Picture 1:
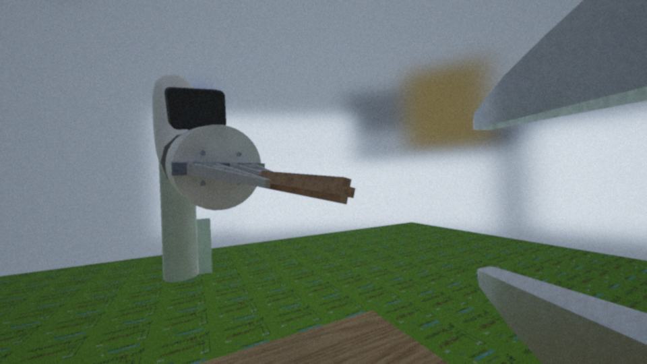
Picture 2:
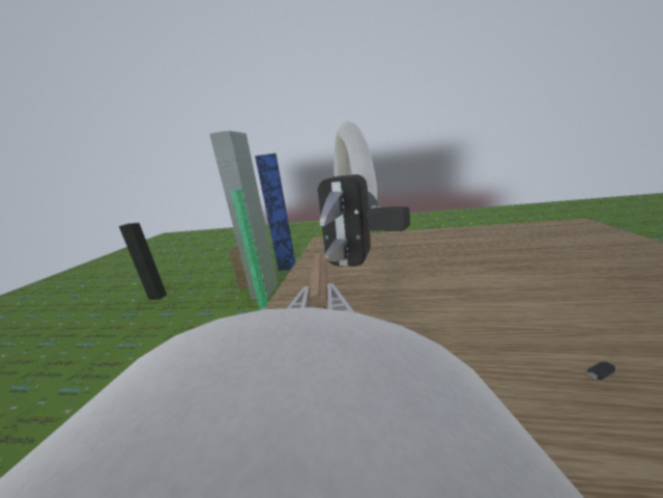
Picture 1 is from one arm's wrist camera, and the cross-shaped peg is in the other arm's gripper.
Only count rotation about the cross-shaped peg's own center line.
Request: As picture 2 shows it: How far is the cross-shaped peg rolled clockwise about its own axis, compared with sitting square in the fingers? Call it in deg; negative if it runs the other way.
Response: -13.1

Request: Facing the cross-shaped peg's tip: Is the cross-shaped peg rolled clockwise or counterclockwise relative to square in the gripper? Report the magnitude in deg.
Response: 13.1° clockwise

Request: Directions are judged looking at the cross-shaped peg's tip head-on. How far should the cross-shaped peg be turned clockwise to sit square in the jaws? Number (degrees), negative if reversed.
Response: -13.1
